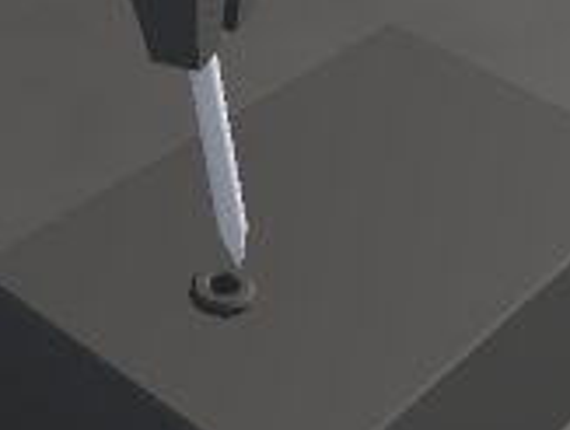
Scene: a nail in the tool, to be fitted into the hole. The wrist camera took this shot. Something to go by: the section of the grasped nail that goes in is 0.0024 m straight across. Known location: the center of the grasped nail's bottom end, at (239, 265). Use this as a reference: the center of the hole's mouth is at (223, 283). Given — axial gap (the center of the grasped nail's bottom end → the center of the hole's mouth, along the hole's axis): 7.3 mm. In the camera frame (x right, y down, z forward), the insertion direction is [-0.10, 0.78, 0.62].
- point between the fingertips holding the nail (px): (203, 36)
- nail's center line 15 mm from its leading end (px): (211, 108)
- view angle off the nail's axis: 63.6°
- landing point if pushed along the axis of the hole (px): (230, 326)

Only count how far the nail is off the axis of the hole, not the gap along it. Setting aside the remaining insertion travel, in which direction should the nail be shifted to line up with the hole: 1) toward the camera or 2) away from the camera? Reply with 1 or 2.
2

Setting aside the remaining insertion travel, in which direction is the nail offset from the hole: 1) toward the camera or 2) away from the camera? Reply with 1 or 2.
1

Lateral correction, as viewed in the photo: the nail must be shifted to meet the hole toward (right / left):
Left

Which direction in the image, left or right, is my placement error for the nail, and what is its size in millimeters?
Right, 1.3 mm

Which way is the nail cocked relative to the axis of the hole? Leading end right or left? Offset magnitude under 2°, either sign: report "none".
right

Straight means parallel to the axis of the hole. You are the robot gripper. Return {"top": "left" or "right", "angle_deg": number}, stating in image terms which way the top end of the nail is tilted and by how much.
{"top": "left", "angle_deg": 16.1}

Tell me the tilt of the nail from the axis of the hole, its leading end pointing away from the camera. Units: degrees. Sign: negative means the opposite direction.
-13.0

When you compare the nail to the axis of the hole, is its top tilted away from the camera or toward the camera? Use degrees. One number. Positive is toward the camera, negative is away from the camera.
-13.0
